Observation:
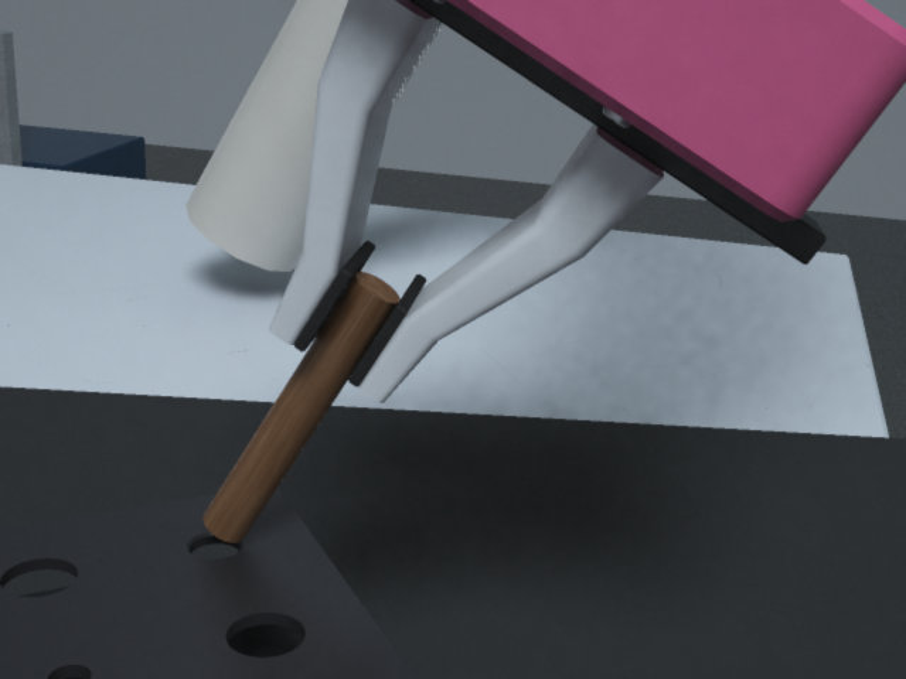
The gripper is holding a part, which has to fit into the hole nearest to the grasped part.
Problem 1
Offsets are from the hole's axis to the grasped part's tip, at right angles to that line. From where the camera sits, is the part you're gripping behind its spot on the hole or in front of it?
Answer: Behind
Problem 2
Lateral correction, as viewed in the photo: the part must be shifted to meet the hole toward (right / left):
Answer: Left
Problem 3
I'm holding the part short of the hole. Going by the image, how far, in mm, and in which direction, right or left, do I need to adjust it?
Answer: 1.9 mm, left
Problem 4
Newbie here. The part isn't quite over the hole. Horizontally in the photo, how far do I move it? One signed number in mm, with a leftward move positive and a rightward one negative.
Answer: +1.9 mm
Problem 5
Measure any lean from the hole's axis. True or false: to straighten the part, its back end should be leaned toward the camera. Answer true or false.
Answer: false
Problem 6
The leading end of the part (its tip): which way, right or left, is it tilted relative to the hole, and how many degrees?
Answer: Left, 28°
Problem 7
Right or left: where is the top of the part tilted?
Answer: right
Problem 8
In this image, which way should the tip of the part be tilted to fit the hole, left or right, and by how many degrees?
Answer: Right, 28 degrees
